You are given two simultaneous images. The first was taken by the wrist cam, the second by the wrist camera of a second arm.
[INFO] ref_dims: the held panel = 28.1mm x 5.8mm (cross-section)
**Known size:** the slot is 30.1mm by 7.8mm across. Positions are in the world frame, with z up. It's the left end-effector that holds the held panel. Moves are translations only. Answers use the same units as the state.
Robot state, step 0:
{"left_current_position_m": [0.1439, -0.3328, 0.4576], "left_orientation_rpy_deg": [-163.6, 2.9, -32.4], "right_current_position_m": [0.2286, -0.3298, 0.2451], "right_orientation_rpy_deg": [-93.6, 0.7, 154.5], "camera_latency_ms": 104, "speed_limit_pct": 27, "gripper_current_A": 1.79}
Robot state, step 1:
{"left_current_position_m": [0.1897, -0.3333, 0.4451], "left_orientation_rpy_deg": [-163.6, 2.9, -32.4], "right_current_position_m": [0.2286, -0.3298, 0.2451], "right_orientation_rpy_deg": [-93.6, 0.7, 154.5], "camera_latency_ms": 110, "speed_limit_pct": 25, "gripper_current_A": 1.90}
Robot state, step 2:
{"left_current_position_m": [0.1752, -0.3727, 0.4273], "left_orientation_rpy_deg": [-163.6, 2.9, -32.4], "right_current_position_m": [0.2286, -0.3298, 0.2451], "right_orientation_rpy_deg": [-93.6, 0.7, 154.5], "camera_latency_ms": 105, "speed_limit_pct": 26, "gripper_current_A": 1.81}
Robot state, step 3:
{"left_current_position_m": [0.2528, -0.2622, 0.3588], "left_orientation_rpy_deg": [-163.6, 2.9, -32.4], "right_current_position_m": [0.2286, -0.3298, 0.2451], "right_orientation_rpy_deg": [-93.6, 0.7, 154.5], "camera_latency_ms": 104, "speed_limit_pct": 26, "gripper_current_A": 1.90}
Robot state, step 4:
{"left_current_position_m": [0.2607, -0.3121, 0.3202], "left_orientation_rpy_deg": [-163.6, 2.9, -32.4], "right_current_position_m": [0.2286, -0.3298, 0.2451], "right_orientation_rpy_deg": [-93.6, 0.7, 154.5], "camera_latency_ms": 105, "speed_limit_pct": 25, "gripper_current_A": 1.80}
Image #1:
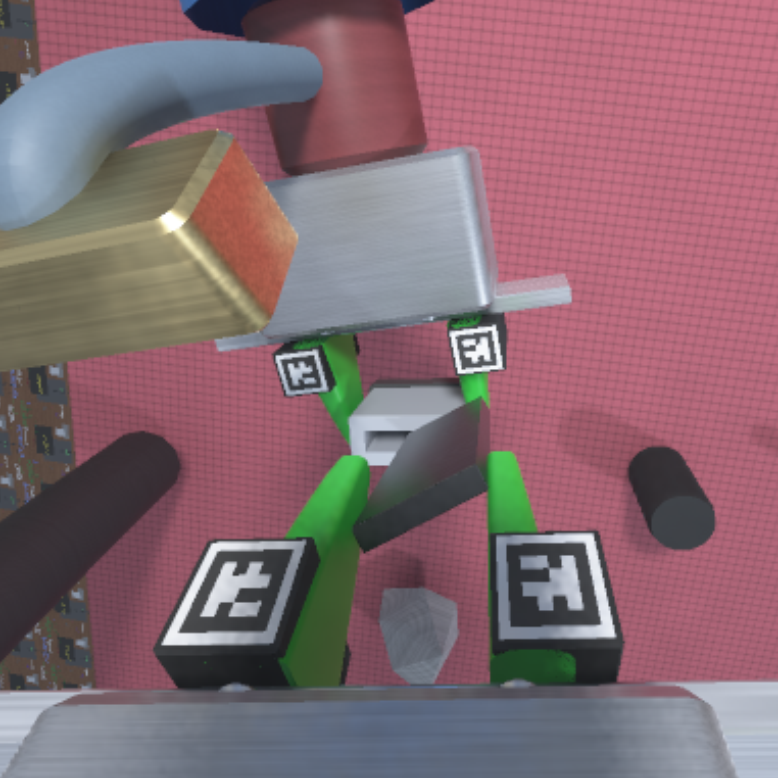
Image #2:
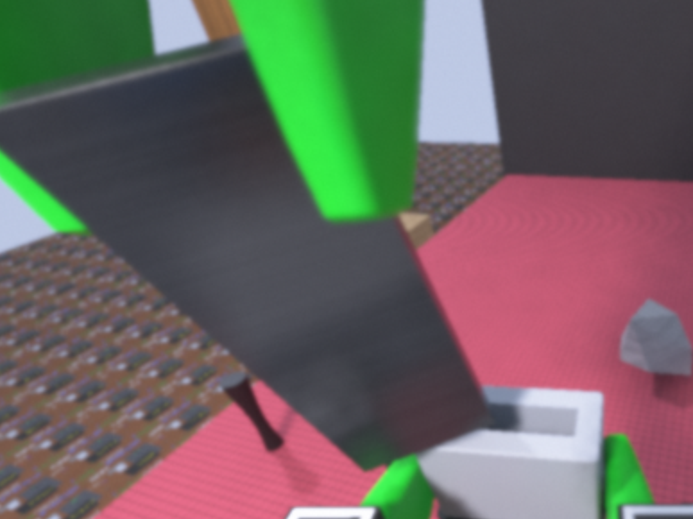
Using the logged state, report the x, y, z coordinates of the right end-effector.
[0.2286, -0.3298, 0.2451]
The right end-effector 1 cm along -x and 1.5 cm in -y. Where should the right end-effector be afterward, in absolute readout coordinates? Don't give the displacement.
[0.2186, -0.3448, 0.2451]
